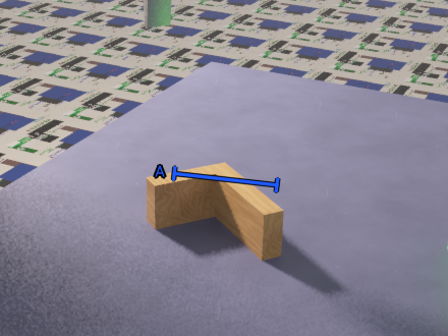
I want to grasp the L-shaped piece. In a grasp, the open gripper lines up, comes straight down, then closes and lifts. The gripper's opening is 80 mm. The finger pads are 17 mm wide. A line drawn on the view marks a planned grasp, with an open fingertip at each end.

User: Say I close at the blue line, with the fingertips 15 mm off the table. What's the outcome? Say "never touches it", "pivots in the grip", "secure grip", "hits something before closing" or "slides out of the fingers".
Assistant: never touches it
